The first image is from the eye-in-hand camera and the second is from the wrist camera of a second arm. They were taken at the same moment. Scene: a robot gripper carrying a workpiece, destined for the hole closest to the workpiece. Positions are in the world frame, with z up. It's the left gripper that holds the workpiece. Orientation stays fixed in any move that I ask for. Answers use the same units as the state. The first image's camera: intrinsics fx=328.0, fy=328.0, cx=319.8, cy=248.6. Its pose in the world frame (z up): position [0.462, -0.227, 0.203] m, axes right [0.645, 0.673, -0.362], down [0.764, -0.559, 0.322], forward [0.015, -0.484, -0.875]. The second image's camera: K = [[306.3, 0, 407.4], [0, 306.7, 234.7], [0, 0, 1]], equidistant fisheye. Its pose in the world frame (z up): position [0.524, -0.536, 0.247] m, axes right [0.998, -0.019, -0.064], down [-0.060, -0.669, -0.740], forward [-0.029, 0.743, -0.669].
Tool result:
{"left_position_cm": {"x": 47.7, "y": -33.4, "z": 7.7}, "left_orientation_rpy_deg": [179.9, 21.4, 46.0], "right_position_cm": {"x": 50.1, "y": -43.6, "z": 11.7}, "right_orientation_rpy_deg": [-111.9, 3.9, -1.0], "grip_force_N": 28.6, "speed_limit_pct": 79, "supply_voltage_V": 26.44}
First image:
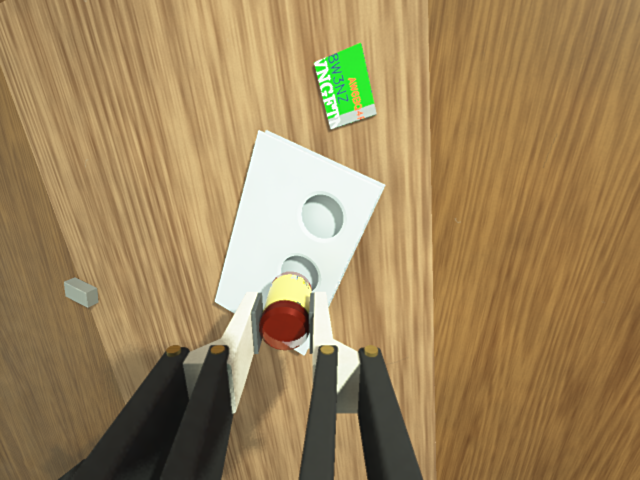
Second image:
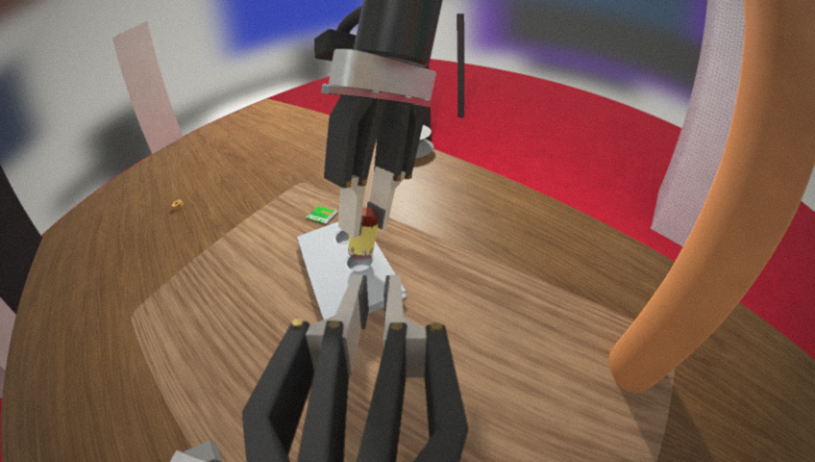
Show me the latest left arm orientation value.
[179.9, 21.4, 46.0]
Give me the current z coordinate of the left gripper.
7.7 cm
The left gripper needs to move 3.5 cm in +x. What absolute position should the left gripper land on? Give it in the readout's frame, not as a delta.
{"x": 51.2, "y": -33.4, "z": 7.7}
